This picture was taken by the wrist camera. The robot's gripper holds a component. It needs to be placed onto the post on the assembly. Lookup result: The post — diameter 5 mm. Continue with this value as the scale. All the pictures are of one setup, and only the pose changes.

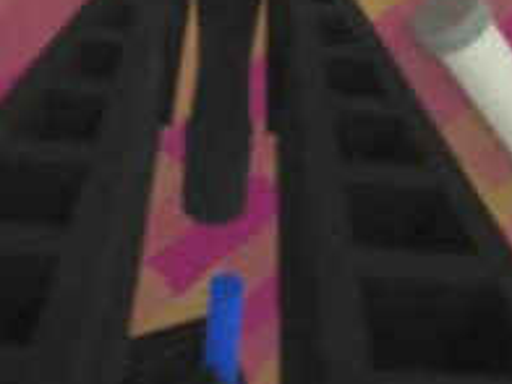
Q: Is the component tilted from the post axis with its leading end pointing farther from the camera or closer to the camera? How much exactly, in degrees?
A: 0°

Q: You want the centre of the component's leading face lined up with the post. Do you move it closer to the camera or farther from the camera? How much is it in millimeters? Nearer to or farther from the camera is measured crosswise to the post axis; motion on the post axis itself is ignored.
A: Closer, 3.1 mm
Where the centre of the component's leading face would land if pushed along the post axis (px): [209, 268]
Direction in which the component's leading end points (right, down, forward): [-0.07, 0.91, 0.41]

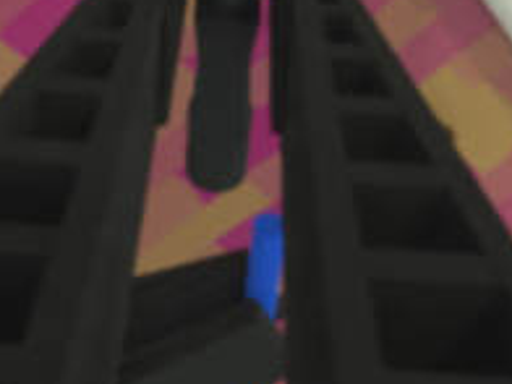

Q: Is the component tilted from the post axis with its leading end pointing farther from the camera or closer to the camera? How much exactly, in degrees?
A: Farther, 8°

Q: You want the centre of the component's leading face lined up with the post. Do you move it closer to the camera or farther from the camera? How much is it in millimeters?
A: Closer, 5.7 mm
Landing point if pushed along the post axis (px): [214, 191]
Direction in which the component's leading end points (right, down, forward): [-0.06, 0.77, 0.63]

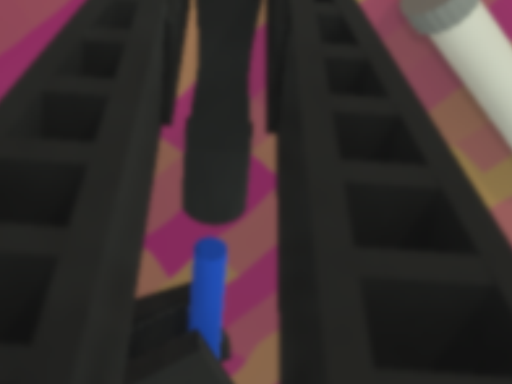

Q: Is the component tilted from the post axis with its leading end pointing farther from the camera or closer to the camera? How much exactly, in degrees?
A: 0°

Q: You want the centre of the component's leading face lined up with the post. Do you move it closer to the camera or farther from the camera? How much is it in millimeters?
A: 0.0 mm
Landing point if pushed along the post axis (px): [210, 248]
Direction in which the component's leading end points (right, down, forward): [-0.07, 0.91, 0.41]

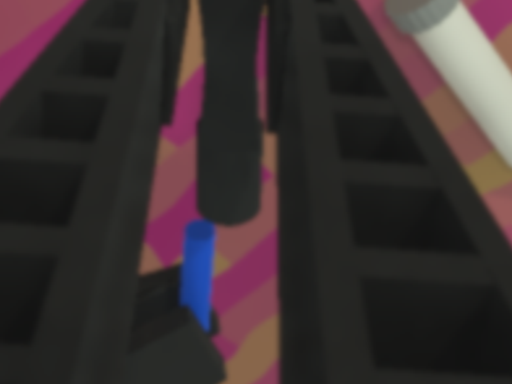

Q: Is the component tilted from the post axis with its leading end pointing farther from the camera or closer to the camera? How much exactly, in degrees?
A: 0°

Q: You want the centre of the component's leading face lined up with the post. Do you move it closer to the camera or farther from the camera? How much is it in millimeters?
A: Farther, 10.4 mm
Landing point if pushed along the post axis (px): [222, 278]
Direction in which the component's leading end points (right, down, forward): [-0.02, 0.91, 0.41]

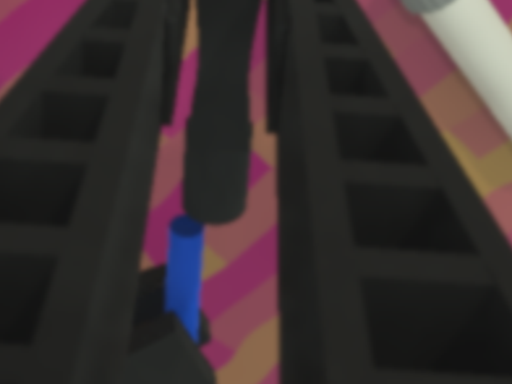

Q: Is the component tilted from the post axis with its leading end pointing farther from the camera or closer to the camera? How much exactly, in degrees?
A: 0°

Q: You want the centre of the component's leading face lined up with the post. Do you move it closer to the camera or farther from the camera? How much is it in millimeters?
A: Closer, 3.7 mm
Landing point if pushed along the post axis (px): [213, 209]
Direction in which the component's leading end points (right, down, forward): [-0.07, 0.91, 0.41]

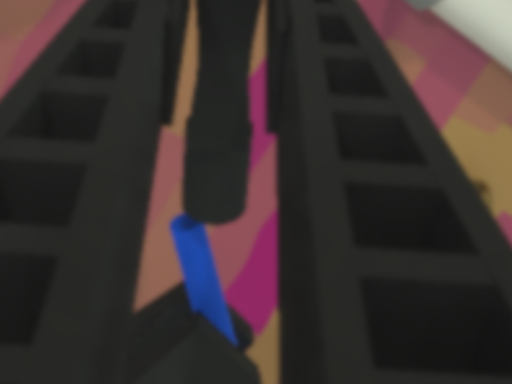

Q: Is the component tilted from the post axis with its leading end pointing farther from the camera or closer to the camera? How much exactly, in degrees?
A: Farther, 11°

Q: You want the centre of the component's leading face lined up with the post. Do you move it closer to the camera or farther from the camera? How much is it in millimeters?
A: Farther, 1.8 mm
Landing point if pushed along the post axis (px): [217, 218]
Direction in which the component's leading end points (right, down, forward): [-0.07, 0.91, 0.41]

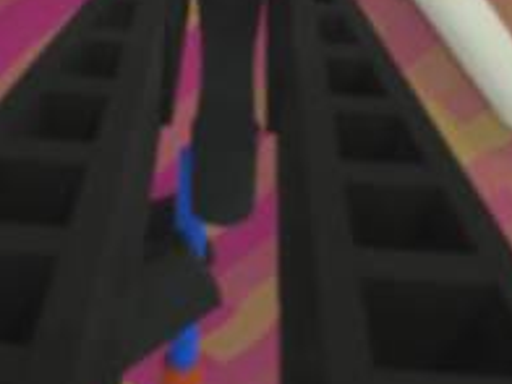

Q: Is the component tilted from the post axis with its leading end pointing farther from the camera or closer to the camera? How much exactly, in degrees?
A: 0°

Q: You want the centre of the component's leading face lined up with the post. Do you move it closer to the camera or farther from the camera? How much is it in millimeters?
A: Farther, 16.1 mm
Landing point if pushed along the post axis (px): [220, 222]
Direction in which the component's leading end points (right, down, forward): [-0.04, 0.91, 0.40]

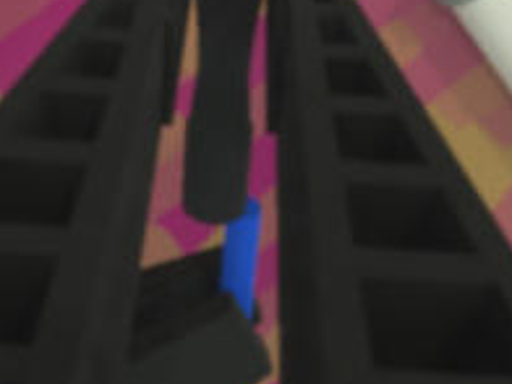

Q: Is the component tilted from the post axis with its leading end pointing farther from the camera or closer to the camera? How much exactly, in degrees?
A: 0°

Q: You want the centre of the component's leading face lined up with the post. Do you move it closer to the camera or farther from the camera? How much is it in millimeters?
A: Farther, 0.2 mm
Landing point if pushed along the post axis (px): [213, 205]
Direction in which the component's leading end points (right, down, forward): [-0.07, 0.91, 0.41]
